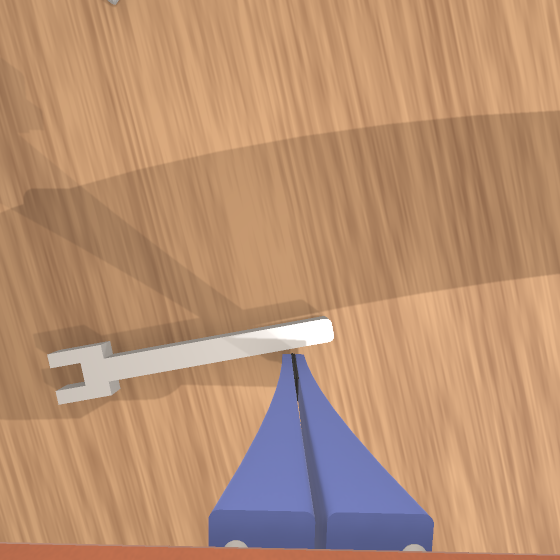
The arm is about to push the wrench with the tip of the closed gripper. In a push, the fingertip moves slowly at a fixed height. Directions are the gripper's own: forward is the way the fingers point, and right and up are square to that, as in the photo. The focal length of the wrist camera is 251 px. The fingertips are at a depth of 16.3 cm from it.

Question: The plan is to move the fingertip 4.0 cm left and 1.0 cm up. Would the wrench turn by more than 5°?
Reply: Yes.

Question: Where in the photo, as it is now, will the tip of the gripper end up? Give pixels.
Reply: (232, 345)

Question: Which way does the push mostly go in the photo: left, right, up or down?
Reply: left

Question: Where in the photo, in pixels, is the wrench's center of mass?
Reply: (182, 354)

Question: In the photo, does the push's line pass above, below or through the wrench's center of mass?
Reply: Above it

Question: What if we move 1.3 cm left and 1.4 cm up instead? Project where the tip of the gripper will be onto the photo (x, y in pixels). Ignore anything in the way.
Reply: (273, 341)
